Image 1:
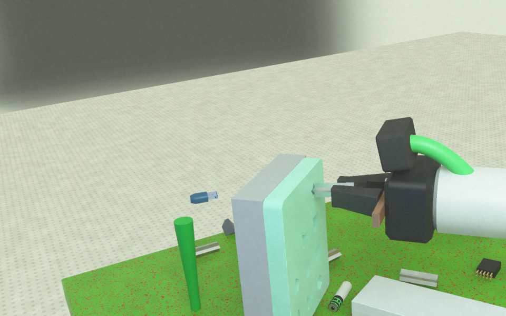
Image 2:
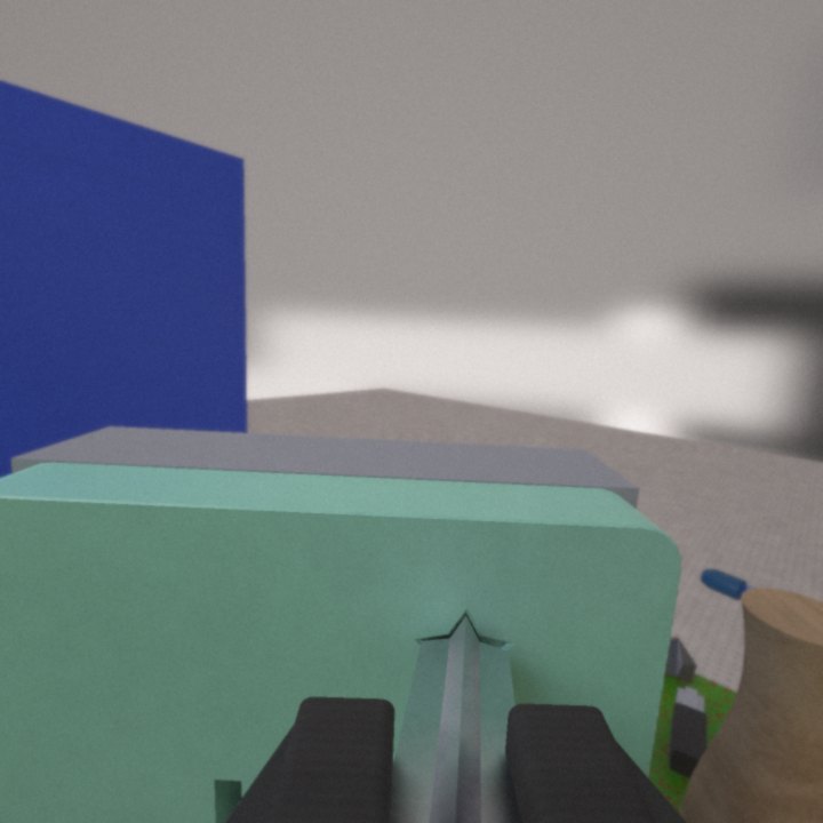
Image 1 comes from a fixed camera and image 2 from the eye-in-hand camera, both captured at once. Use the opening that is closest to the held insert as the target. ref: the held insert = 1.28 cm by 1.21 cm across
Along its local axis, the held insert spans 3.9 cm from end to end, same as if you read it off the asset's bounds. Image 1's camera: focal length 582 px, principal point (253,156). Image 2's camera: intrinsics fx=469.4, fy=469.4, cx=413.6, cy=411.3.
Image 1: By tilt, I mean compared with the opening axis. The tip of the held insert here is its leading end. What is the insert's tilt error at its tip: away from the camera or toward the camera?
The tip is off by 11° away from the camera.
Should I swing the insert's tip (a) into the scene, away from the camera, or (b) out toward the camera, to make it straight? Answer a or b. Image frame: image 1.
b
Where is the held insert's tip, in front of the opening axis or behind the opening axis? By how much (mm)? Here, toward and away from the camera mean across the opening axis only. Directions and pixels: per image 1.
In front, 1 mm
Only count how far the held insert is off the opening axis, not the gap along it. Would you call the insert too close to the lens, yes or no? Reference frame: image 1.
Yes
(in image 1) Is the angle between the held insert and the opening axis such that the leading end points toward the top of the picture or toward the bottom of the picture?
Down
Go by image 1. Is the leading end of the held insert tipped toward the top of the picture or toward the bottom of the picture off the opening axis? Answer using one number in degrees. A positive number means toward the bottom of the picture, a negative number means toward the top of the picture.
4
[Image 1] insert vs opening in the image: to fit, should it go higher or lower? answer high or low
low
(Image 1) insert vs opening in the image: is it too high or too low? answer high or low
high
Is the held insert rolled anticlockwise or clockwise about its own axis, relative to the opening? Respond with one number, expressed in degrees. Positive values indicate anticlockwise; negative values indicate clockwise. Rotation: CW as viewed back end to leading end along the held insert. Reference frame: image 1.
1
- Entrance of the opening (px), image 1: (313,190)
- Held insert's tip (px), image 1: (316,189)
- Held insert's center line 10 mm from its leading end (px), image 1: (325,189)
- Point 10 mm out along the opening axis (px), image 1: (324,191)
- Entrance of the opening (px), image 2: (463,656)
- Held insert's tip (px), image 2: (463,660)
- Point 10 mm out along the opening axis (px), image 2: (471,708)
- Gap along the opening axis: 2 mm
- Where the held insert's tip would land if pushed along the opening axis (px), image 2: (462,649)
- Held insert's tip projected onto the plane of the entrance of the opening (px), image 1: (313,189)
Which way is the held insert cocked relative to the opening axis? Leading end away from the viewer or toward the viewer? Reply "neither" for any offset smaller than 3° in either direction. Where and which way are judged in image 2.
Away
